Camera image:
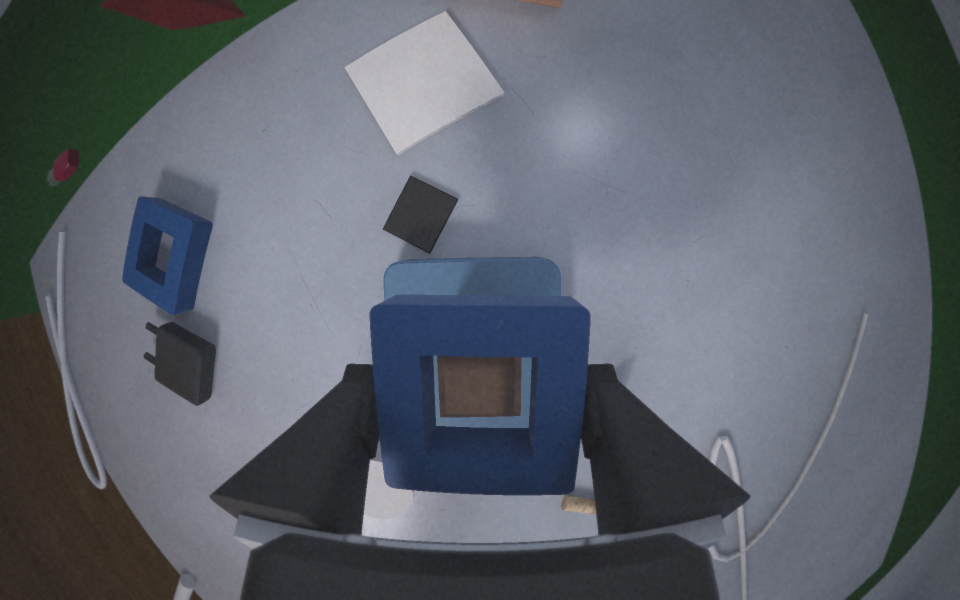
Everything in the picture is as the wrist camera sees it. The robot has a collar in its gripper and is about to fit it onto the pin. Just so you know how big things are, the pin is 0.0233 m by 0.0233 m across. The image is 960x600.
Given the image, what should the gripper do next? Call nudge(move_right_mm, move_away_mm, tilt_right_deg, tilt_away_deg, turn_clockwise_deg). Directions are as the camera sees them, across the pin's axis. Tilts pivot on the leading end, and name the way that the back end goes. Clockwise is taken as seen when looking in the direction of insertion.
nudge(-0.7, -0.1, 3, 0, -1)
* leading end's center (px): (482, 384)
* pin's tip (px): (479, 382)
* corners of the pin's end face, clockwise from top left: (443, 349), (514, 347), (514, 413), (446, 414)
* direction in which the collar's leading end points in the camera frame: [0.06, -0.15, 0.99]
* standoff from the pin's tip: 0.17 cm
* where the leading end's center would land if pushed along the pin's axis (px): (482, 382)
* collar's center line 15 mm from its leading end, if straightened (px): (482, 407)
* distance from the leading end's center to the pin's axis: 0.07 cm
